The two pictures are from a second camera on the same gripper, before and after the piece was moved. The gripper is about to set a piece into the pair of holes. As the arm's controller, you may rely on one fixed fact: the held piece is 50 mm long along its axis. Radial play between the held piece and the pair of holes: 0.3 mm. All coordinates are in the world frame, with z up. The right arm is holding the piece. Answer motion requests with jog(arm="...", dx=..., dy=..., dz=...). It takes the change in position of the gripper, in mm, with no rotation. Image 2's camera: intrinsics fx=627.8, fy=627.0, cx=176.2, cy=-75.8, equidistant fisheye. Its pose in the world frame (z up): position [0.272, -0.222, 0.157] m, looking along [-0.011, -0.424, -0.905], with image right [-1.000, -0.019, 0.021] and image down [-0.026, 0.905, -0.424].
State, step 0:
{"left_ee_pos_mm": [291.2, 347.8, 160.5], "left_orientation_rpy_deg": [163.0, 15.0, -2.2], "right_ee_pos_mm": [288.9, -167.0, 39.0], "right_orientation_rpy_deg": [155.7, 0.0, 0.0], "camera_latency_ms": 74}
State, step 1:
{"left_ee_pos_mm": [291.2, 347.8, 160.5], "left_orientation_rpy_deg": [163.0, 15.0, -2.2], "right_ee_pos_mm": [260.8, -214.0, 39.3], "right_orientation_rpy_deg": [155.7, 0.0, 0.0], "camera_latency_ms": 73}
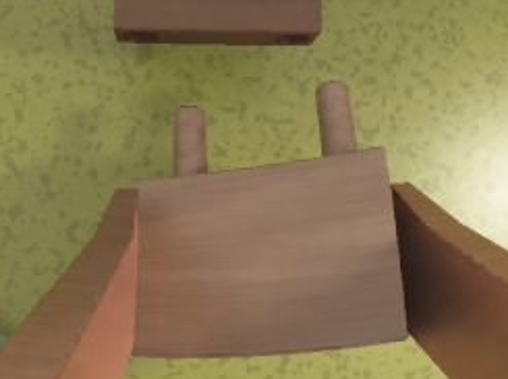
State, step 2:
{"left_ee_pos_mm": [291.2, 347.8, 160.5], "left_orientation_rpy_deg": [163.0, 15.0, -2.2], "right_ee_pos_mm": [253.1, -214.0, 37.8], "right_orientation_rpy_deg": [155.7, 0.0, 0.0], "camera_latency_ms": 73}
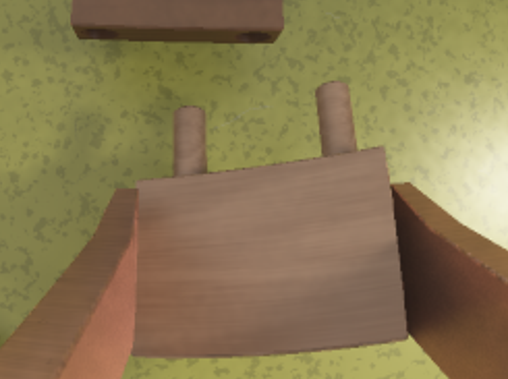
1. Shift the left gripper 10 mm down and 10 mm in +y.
jog(arm="left", dx=0.0, dy=10.0, dz=-10.0)
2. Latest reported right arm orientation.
[155.7, 0.0, 0.0]
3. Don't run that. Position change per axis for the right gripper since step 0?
[-35.8, -47.0, -1.2]
